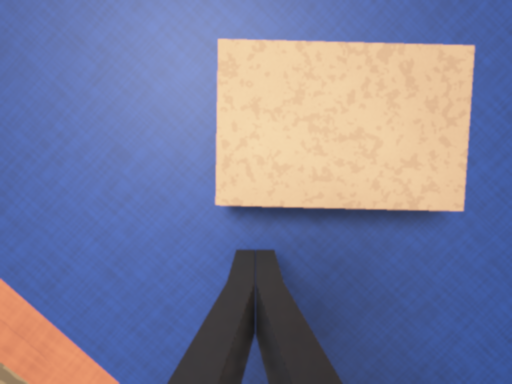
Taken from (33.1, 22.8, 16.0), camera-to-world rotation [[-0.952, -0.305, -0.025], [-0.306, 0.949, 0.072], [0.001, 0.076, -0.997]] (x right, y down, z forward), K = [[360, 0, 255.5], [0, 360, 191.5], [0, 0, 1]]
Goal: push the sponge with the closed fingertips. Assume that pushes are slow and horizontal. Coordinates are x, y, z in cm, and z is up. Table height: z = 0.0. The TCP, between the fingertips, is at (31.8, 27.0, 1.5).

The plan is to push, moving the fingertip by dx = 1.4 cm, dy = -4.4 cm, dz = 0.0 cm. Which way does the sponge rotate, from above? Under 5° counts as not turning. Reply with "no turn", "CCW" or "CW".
CW

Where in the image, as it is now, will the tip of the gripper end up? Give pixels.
(256, 162)

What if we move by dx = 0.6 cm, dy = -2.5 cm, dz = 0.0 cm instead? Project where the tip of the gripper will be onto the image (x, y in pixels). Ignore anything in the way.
(258, 212)

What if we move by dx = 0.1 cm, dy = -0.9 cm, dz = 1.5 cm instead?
(259, 260)

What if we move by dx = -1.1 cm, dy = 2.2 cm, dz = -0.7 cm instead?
(263, 323)

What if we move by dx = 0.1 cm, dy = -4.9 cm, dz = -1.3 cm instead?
(287, 160)

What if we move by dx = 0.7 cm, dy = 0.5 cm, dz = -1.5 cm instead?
(237, 269)

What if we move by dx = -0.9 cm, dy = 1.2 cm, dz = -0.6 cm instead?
(266, 301)
